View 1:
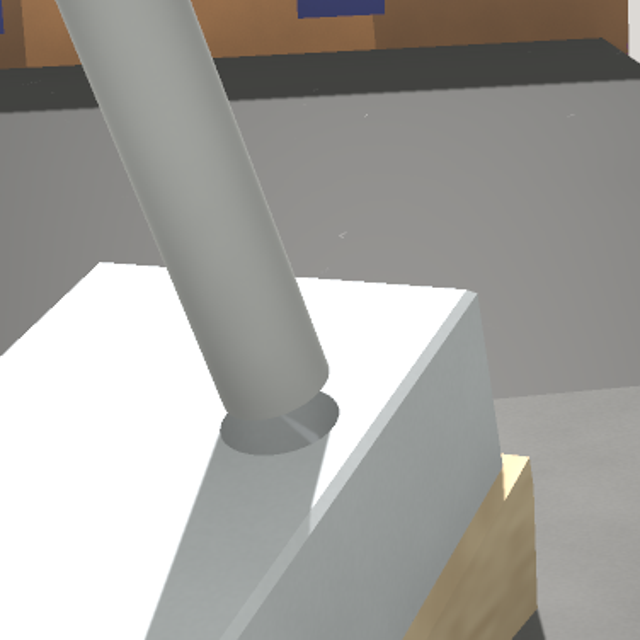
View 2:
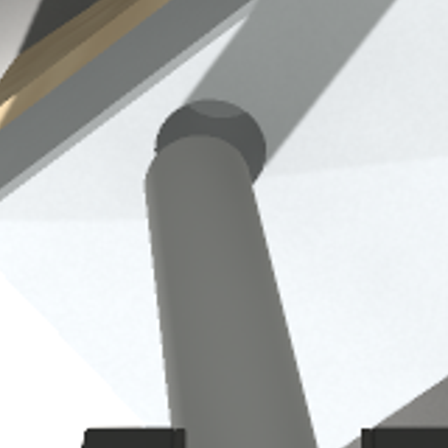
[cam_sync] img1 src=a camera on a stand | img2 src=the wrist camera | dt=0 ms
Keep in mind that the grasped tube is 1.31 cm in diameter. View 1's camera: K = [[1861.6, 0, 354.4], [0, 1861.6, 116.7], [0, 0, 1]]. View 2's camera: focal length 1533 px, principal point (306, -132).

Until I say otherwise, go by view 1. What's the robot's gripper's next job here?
Tilt the grasped tube's tail end 9° right, pivoting on its tip. Shift the grasped tube 3 mm toward the camera. Then push it straight in.

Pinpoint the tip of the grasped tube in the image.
(275, 384)

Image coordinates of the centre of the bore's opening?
(279, 420)

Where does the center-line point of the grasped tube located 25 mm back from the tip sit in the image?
(204, 204)

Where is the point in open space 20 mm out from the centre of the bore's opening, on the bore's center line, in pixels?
(248, 267)

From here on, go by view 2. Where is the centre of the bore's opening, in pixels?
(210, 151)

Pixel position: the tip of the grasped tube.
(197, 183)

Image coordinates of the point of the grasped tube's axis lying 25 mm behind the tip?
(217, 294)

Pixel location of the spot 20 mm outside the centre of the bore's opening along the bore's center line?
(199, 230)

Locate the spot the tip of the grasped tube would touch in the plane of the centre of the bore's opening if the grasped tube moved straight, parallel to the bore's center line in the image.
(198, 173)

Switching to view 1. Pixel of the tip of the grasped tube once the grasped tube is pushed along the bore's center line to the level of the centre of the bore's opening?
(279, 404)

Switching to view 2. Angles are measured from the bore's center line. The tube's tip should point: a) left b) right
b

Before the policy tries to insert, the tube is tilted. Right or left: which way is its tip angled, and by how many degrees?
Left, 9 degrees
